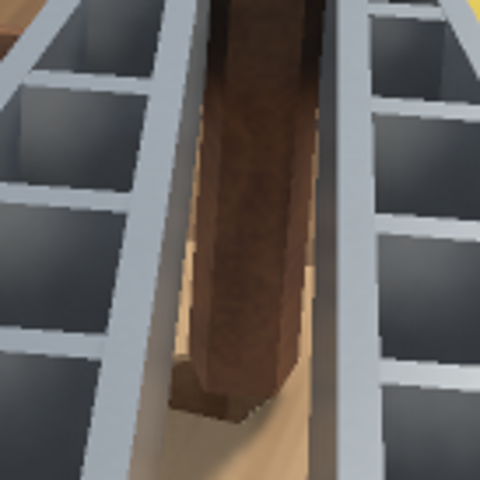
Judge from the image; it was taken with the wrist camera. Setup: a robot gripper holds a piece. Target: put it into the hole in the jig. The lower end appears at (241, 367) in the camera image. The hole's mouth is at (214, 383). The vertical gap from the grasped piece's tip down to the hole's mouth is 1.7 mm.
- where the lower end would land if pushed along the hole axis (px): (240, 388)
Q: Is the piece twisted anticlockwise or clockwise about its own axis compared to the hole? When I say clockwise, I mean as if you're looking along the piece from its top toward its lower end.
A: anticlockwise
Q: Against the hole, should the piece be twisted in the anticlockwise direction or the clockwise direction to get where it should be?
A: clockwise
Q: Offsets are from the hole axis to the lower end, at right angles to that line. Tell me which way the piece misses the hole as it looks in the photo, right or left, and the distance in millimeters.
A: Right, 2 millimeters
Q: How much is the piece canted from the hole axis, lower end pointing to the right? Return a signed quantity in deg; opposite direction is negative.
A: 0
